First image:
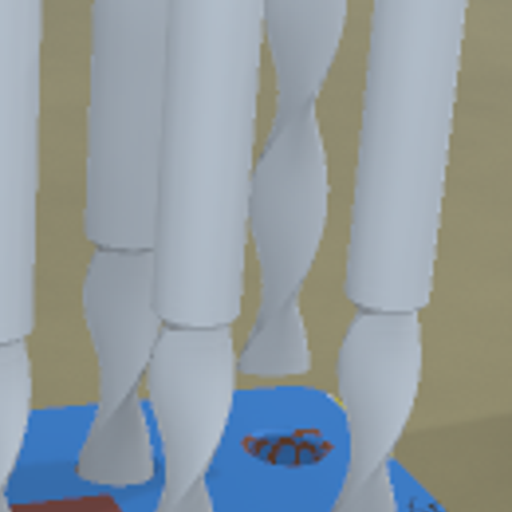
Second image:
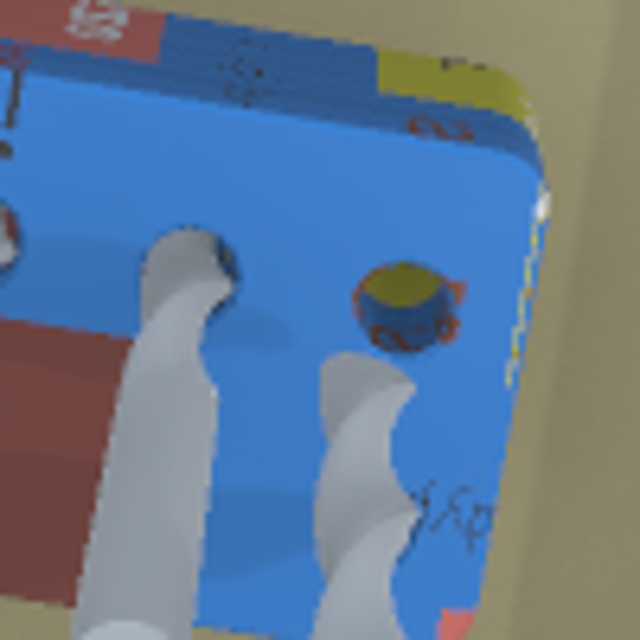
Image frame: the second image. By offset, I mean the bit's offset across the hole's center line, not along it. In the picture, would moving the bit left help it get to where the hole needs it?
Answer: No
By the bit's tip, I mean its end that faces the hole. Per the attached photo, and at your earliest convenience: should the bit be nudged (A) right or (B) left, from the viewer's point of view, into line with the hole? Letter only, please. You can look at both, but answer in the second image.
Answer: A
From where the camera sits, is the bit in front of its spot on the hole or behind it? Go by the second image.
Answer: behind
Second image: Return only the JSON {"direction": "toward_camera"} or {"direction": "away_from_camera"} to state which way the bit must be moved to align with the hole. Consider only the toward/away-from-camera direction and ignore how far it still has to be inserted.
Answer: {"direction": "toward_camera"}
